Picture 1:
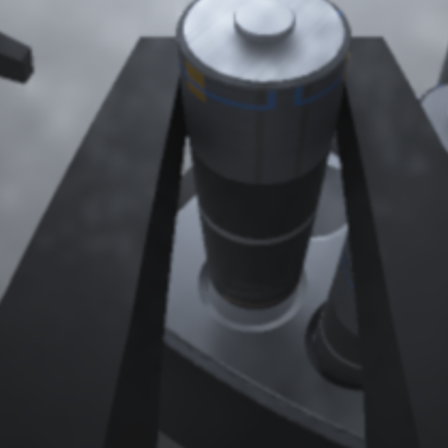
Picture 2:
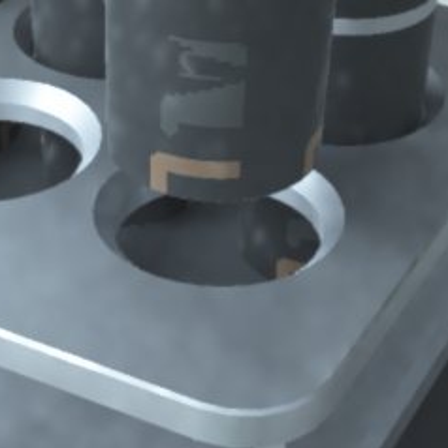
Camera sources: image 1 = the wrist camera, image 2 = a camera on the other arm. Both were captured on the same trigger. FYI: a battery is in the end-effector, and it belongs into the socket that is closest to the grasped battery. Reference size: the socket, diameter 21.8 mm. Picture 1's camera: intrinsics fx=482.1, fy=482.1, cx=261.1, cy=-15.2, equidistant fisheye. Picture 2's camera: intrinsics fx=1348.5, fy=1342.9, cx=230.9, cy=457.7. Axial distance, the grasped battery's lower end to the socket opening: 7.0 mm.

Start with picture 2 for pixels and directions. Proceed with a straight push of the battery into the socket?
Not yet. Shift the battery 0.7 mm right and 0.6 mm towards the camera. Then guide it straight in.

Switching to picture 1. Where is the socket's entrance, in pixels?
(252, 282)

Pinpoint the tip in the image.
(255, 268)

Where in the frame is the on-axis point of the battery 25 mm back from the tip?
(257, 216)

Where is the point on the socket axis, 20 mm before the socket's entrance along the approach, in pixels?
(251, 245)

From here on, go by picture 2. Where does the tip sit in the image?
(213, 147)

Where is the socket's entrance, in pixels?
(218, 210)

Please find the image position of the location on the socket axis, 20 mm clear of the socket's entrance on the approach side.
(223, 27)

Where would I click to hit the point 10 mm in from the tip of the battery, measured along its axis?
(217, 53)

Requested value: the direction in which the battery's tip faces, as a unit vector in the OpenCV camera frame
[-0.05, 0.73, 0.68]

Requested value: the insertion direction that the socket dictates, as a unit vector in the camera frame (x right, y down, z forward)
[-0.03, 0.71, 0.70]

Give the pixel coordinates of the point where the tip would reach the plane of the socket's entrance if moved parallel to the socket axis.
(212, 206)

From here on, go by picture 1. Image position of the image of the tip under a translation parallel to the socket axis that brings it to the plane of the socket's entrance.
(255, 280)

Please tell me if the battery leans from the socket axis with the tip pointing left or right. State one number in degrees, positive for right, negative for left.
-1

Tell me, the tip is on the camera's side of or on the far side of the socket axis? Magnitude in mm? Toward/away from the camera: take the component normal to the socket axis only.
0.6 mm to the far side
